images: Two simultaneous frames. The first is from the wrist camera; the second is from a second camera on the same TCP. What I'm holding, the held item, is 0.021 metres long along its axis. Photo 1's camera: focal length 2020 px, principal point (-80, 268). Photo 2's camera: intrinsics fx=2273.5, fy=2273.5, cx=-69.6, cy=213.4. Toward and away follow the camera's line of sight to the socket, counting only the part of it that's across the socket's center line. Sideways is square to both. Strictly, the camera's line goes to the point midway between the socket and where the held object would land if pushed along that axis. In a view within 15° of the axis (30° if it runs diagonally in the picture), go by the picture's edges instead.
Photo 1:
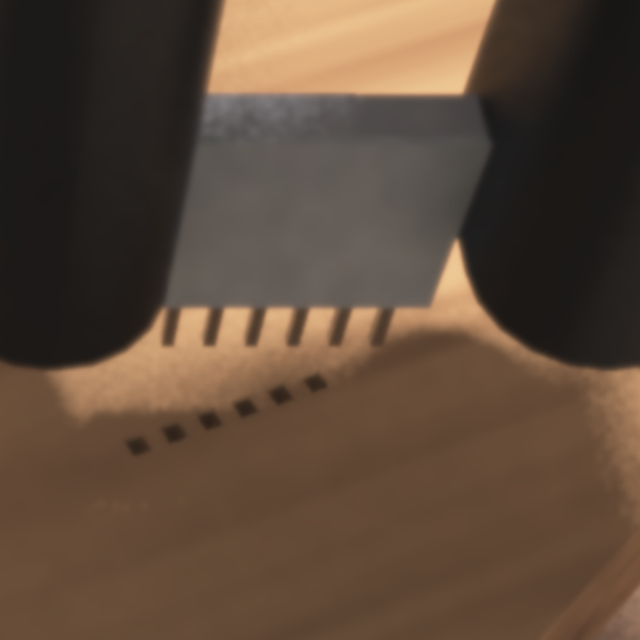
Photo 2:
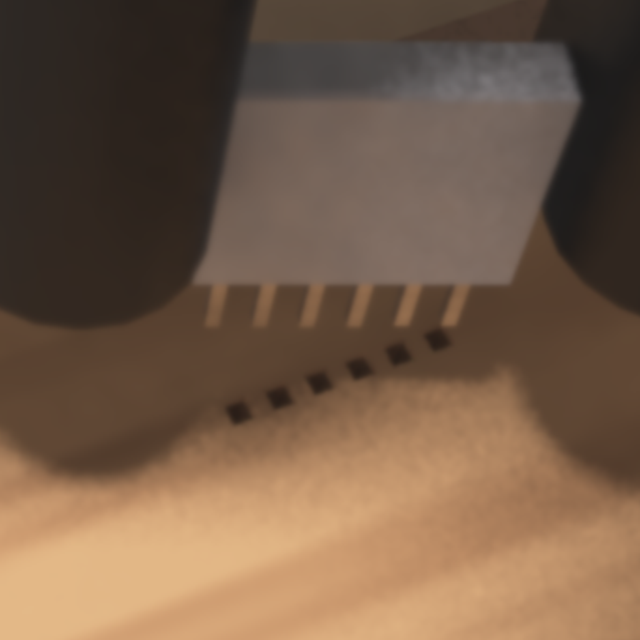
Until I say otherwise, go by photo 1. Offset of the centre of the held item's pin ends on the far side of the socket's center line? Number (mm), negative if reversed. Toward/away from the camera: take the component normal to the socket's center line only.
+0.7
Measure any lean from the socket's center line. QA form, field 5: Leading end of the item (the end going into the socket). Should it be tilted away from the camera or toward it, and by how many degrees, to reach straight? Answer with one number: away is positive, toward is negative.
-5°
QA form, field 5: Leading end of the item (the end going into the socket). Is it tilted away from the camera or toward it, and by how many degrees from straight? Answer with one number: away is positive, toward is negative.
5°
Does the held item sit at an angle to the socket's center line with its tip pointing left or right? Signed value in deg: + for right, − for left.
-3
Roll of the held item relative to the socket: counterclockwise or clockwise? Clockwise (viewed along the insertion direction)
Clockwise
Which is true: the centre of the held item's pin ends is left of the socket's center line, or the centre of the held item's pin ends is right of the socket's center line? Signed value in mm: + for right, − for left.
+1.8
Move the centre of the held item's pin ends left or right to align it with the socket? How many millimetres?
Left, 1.8 mm
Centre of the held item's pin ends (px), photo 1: (271, 341)
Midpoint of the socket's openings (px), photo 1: (228, 412)
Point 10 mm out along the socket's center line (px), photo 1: (245, 308)
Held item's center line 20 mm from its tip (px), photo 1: (330, 124)
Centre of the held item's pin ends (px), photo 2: (329, 320)
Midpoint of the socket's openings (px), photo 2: (339, 374)
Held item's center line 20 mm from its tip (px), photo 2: (397, 78)
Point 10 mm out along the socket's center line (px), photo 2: (378, 285)
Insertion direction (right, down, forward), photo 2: [-0.05, 0.52, 0.85]
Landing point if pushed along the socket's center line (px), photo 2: (305, 378)
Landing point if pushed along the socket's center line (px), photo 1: (258, 409)
